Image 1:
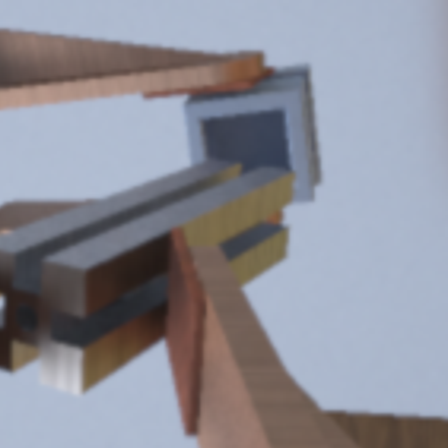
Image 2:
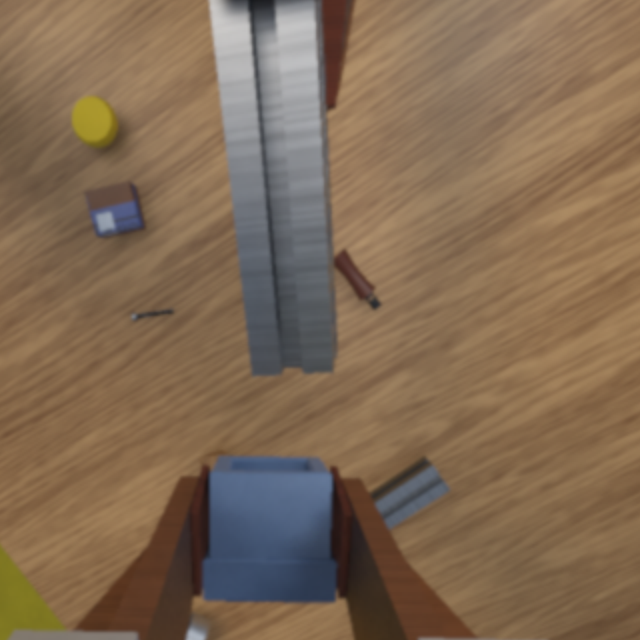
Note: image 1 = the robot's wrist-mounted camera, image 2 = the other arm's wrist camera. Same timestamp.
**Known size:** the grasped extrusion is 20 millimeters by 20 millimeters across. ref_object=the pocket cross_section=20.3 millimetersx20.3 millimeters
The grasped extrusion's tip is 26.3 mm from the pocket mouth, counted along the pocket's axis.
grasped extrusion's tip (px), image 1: [248, 207]
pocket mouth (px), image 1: [247, 153]
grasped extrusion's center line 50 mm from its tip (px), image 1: [143, 260]
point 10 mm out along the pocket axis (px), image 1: [244, 162]
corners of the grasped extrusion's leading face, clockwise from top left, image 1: [210, 159], [295, 170], [287, 257], [204, 241]
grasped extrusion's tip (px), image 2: [297, 362]
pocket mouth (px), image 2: [269, 463]
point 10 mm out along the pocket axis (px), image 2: [270, 425]
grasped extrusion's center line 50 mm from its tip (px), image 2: [279, 144]
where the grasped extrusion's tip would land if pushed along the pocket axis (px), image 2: [295, 463]
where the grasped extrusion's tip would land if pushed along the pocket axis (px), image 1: [257, 178]
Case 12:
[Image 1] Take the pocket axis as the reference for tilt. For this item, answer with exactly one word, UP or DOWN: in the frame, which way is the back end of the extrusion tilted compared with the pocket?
UP
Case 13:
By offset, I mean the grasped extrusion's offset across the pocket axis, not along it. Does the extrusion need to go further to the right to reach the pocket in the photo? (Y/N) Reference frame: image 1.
N
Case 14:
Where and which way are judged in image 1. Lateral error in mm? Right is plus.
2.9 mm
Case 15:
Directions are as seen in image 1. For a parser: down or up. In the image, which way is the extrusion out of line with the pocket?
down
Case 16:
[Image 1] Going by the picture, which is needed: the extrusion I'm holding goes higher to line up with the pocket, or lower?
higher
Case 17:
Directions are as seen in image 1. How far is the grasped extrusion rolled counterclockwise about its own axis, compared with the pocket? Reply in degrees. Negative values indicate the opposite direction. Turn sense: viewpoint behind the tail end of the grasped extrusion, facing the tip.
-11
